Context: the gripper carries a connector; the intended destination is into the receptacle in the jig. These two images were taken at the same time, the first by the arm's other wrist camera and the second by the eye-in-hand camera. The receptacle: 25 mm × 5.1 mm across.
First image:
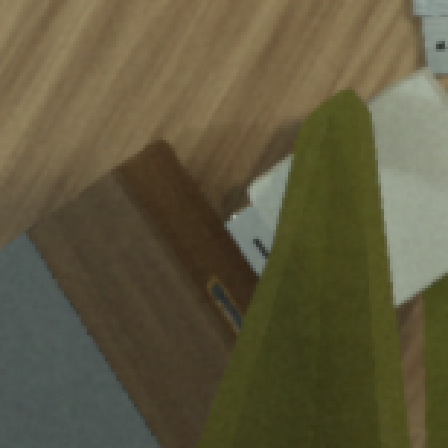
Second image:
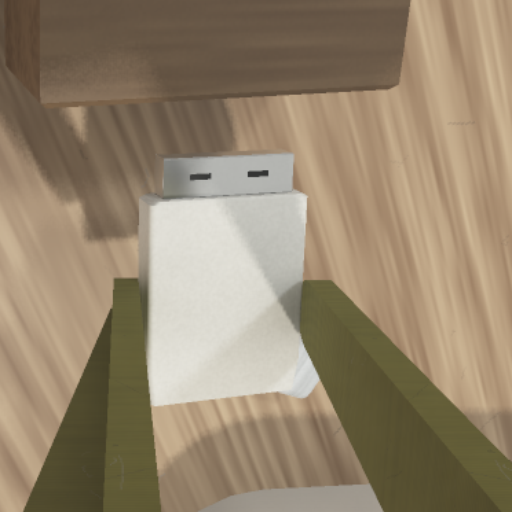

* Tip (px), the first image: [267, 279]
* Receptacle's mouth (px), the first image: [253, 345]
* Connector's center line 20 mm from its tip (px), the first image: [356, 218]
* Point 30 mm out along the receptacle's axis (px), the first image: [385, 246]
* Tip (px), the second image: [225, 153]
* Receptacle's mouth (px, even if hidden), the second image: [172, 91]
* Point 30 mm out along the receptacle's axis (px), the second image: [165, 247]
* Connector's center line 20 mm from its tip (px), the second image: [221, 261]
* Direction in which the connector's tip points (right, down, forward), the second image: [0.00, -0.98, -0.21]
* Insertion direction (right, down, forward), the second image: [0.01, -0.94, -0.33]
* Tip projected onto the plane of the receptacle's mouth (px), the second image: [229, 95]
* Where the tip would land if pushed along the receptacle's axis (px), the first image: [220, 314]
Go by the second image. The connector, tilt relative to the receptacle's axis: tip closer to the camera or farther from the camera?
Farther
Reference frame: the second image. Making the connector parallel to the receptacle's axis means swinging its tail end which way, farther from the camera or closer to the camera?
Farther
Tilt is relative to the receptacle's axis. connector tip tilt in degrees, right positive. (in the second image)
-2
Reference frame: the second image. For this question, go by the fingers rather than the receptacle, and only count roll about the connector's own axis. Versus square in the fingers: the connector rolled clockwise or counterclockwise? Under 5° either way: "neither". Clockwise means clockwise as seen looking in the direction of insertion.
Clockwise
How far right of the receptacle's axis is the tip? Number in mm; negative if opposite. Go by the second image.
10
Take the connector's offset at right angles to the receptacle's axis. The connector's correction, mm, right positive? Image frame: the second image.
-10 mm
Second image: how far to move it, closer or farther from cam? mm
farther, 1 mm
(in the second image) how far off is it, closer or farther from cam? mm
closer, 1 mm
